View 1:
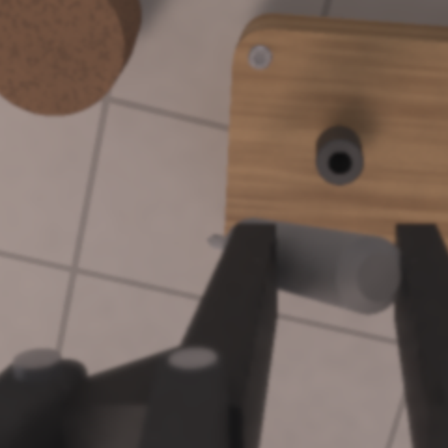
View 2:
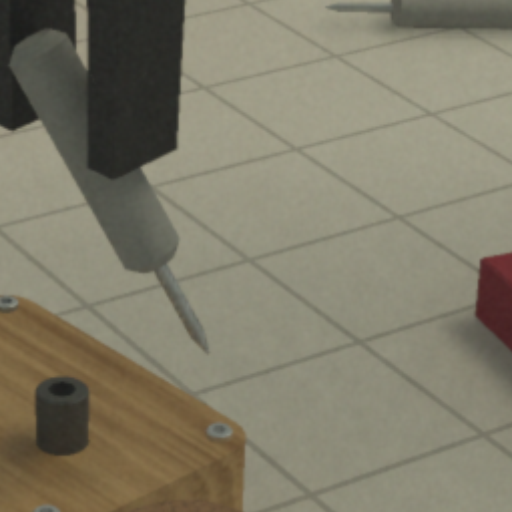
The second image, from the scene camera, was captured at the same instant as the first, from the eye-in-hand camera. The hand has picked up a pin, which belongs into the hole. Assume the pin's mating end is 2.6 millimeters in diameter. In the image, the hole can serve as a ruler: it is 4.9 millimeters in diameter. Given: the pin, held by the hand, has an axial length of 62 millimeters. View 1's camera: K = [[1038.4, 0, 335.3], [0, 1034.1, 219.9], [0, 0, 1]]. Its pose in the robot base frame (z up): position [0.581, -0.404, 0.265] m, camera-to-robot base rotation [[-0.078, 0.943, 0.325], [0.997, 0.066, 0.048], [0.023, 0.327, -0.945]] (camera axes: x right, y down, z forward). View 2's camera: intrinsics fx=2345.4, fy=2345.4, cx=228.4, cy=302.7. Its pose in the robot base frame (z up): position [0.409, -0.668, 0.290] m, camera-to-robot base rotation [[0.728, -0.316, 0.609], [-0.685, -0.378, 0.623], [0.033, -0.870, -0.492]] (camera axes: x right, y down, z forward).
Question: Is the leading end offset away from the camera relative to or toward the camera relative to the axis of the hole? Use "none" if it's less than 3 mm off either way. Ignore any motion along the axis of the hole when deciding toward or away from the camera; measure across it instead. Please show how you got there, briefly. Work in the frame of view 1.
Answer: View 1: leading end at (207, 239), hole at (340, 163)
View 2: leading end at (208, 353), hole at (62, 389)
Let g be the gap along the axis, d the offset away from view 1's camera, and s the offset to the right in view 1
s ≈ -23.5 mm
In view 1 it looks 11.7 mm out along the axis: 0.28 g + 0.94 d + 0.2 s = 11.7
In view 2 it looks 6.0 mm out along the axis: 0.85 g + 0.32 d + 0.42 s = 6.0
Solving: g = 13.6 mm, d = 13.4 mm
Final answer: away
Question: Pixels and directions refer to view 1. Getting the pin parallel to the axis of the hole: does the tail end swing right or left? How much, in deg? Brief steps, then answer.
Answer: Leading end at (207, 239)
50 mm back along its center line: (334, 267)
If it were straight, that would be at (174, 362)
The difference has a component of 150.0 px right
At about 7.1 px/mm, that's 150.0 / 7.1 = 21.1 mm
Its tail end leans asin(21.1 / 50) = 25° that way, so its leading end points left
Final answer: 25° left
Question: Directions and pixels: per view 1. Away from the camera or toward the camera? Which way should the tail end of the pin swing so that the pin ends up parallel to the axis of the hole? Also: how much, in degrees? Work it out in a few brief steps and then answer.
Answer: Leading end at (207, 239)
50 mm back along its center line: (334, 267)
If it were straight, that would be at (174, 362)
The difference has a component of 90.1 px toward the camera
At about 6.45 px/mm, that's 90.1 / 6.45 = 14.0 mm
Its tail end leans asin(14.0 / 50) = 16° that way, so its leading end points away from the camera
Final answer: 16° away
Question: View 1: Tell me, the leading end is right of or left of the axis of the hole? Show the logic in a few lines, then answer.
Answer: Leading end at (207, 239), hole at (340, 163)
Gap along the axis ≈ 13.4 mm
Pushed straight in, it lands at (213, 216)
Its miss has a component of 120.1 px left
Scale that way ≈ 5.12 px/mm
Offset = 120.1 / 5.12 = 23.5 mm
Final answer: left
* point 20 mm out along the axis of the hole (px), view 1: (343, 194)
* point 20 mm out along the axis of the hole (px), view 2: (61, 290)
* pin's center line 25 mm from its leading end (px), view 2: (139, 231)
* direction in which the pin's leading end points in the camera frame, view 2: [0.46, 0.83, 0.31]
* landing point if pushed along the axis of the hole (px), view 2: (206, 419)
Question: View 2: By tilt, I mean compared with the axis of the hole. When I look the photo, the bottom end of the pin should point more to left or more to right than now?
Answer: left
